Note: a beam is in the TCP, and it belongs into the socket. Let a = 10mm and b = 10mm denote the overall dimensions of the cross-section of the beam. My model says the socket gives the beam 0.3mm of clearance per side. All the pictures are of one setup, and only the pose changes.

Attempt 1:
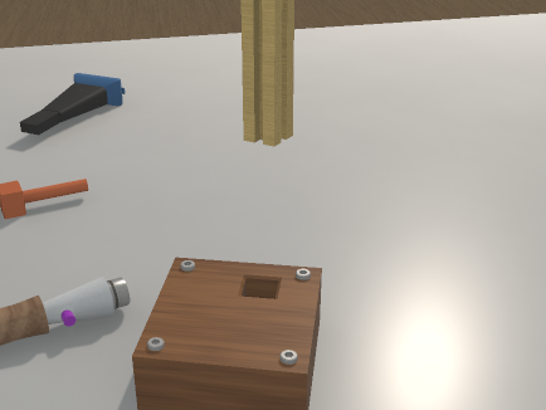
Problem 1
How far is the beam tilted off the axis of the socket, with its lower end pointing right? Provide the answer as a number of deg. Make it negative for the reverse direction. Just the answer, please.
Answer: 0
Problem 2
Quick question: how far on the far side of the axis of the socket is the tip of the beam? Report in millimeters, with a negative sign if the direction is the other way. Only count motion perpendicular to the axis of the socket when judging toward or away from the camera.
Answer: -0.4
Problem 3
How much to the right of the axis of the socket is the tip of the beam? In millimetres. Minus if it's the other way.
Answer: +2.5

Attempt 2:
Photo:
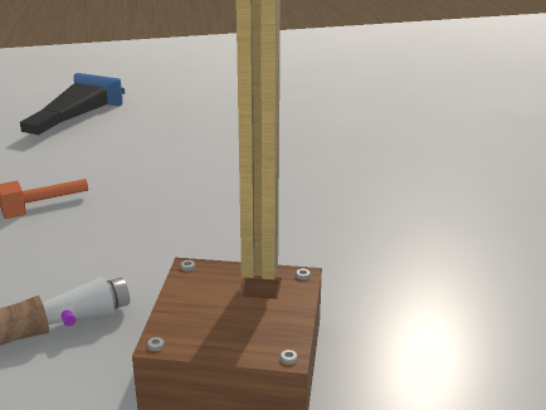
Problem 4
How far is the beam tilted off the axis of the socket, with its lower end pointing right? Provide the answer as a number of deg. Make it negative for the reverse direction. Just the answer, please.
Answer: 0
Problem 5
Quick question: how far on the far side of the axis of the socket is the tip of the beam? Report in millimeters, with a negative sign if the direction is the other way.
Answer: 0.0
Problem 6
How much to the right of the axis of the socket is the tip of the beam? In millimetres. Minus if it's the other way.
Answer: 0.0

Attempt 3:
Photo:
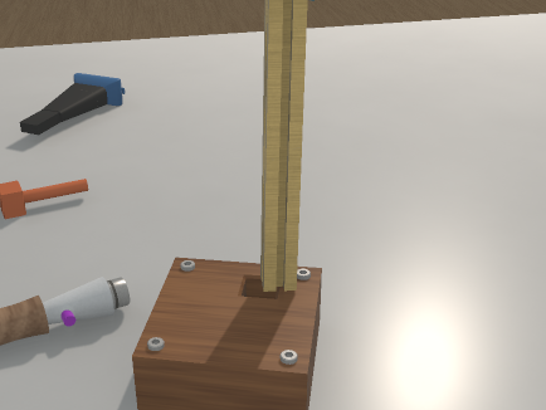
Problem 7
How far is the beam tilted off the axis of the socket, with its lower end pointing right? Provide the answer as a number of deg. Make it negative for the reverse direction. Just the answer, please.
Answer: -1
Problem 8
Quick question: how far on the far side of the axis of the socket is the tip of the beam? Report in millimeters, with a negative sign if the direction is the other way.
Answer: +1.1
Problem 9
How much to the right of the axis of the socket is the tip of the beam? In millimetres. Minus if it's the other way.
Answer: +5.6

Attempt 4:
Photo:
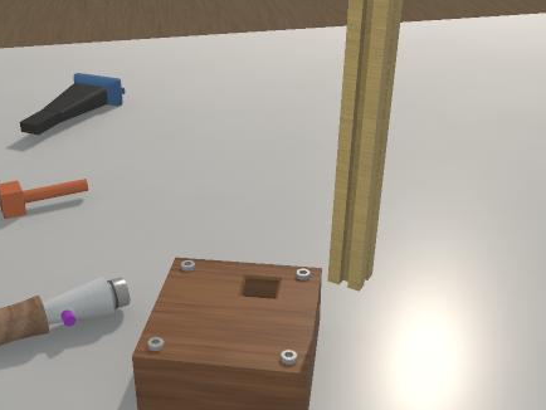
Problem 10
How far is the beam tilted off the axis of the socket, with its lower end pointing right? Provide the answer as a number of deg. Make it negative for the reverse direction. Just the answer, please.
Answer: -1
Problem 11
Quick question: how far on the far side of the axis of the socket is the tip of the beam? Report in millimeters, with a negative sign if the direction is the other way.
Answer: -3.8
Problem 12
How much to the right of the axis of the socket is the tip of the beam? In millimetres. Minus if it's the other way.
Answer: +27.0

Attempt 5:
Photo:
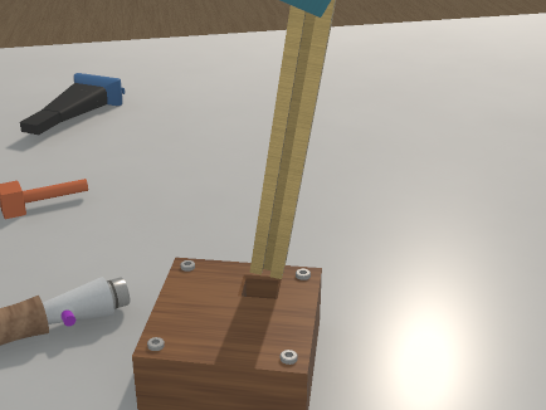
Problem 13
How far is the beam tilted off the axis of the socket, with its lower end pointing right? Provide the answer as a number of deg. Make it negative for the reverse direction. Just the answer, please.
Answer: -7
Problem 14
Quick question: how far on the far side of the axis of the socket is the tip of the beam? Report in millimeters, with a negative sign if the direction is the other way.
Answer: +2.7
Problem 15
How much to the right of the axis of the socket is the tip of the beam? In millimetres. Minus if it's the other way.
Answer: +2.6

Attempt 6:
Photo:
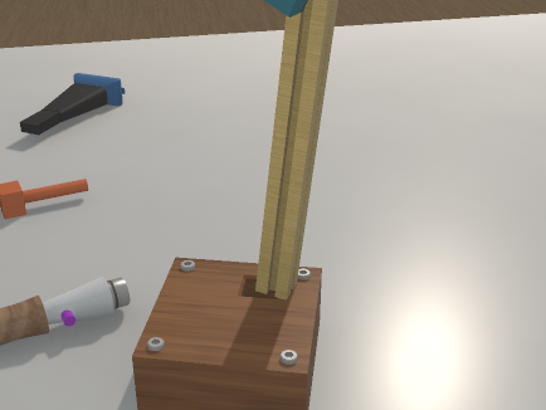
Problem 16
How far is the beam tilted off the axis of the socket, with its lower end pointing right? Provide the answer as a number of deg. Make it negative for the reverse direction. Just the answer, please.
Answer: -6
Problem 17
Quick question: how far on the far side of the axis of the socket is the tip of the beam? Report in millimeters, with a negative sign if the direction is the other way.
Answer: -1.2
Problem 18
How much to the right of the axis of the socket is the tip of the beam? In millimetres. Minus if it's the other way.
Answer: +5.0

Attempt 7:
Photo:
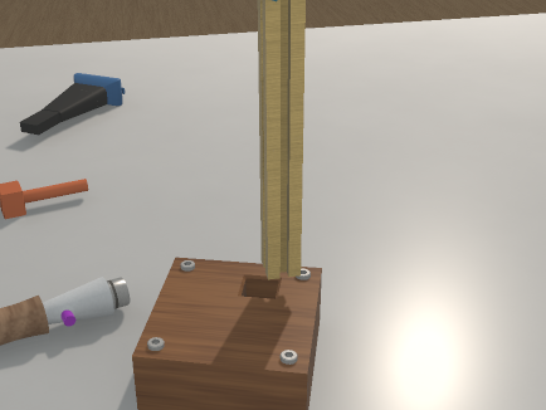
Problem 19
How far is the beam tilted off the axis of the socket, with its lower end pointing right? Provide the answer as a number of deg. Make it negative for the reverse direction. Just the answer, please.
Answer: 0
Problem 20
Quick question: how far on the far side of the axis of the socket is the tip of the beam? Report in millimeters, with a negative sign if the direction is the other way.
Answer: -0.9
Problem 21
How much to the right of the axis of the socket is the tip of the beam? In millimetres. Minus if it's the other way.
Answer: +6.3

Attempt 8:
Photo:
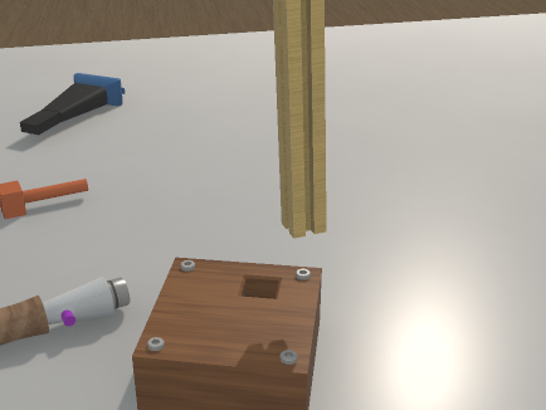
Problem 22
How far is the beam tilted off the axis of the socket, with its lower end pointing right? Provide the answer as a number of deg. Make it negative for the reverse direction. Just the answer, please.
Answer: +2
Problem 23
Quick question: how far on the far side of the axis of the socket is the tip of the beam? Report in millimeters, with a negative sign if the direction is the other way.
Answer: -3.1
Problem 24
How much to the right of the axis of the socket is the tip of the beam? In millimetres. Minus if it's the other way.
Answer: +12.8
